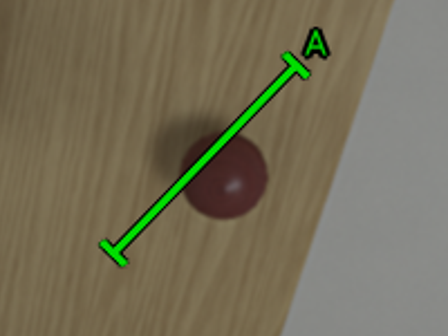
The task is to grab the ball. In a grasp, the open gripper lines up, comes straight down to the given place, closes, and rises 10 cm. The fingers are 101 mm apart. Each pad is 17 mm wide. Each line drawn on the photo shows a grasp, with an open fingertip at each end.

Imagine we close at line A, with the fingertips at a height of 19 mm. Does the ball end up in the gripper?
Yes.
